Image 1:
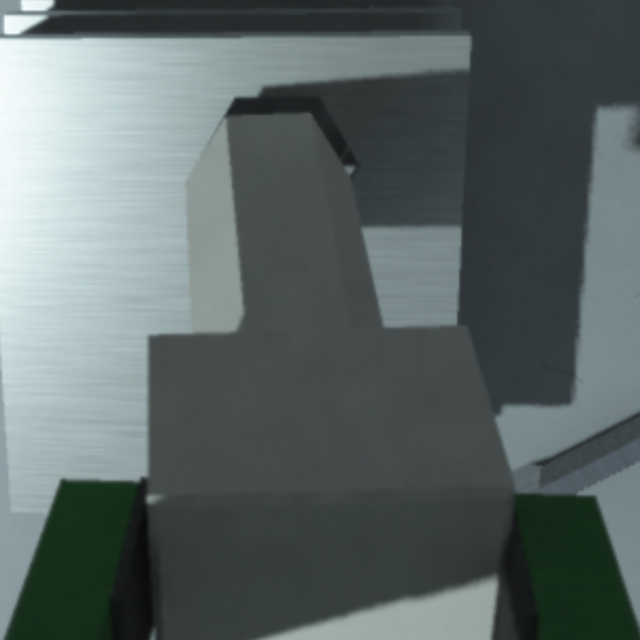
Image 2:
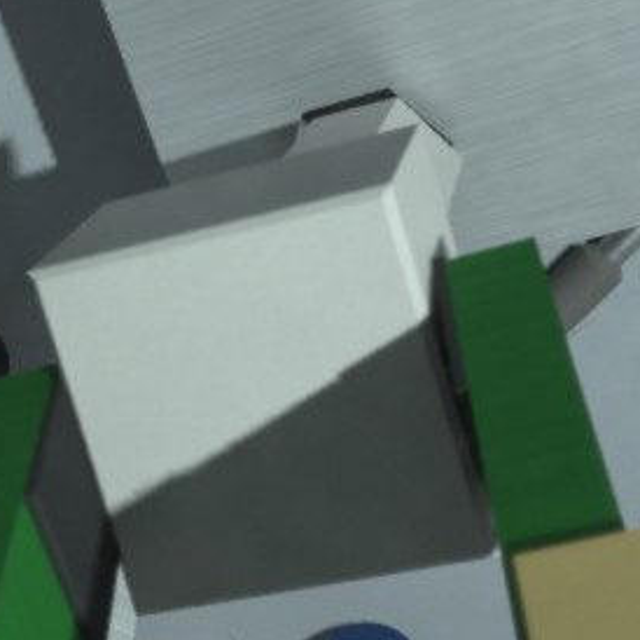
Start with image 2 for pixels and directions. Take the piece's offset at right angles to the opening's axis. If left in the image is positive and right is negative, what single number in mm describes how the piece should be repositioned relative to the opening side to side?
+1.3 mm

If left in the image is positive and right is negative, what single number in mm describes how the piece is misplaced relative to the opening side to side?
-1.3 mm

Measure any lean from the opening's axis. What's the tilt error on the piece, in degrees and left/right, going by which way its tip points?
8° right

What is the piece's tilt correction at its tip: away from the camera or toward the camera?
The tip needs 11° toward the camera.

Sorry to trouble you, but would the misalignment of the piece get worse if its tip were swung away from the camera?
Yes

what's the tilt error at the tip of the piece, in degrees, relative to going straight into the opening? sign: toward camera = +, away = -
-11°
